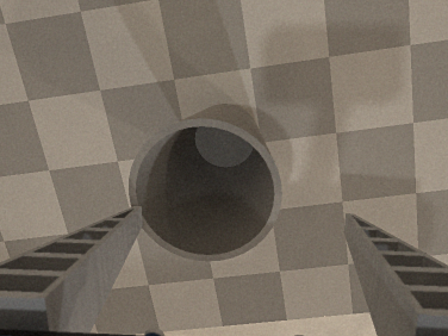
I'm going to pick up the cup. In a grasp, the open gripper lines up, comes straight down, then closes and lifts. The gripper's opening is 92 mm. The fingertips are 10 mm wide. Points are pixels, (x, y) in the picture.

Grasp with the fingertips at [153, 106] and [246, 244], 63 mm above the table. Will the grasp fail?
No.
